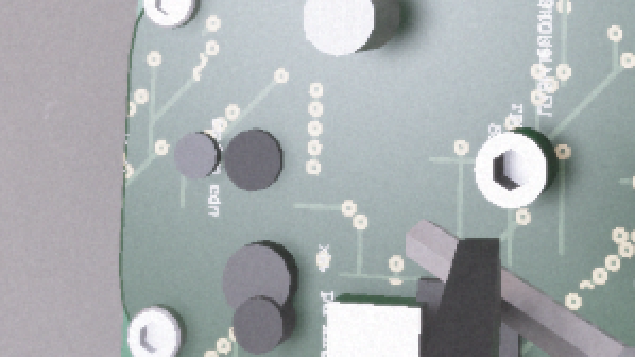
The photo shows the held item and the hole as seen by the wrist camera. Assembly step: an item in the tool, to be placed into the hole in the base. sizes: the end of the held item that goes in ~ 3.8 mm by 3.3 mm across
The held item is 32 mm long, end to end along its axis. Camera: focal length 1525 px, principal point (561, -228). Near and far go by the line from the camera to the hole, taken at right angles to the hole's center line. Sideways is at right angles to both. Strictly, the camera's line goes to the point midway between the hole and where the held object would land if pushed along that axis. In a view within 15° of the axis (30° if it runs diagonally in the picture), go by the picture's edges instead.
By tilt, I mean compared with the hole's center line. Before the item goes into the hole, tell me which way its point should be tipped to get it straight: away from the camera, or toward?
Toward
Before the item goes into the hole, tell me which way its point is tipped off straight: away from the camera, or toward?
Away
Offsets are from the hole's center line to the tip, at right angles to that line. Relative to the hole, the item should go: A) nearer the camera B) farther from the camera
A
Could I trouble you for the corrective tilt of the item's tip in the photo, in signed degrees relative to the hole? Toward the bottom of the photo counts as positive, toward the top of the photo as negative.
+31°
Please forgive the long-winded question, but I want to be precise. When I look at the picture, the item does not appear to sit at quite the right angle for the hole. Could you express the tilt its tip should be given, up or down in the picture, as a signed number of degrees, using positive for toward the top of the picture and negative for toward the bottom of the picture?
-31°
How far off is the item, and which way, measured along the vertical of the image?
1.3 mm toward the bottom
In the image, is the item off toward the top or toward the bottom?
Bottom
